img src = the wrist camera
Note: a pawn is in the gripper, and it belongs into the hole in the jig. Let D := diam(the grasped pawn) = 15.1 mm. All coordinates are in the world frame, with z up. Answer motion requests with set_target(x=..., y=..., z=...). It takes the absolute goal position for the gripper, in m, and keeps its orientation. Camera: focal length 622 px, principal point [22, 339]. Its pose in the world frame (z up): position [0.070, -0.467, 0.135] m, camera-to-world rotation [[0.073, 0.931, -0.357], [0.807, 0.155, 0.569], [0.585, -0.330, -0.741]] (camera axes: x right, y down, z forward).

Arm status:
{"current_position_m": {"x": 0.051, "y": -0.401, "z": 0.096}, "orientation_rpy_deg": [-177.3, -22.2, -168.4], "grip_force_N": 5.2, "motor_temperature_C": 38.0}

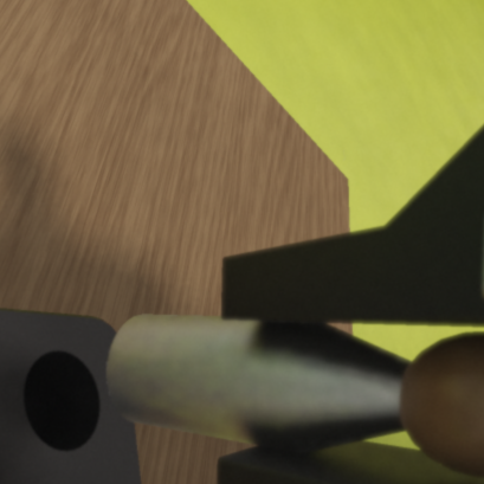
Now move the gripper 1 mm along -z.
set_target(x=0.051, y=-0.401, z=0.095)
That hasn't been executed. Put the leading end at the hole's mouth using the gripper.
set_target(x=0.052, y=-0.403, z=0.082)
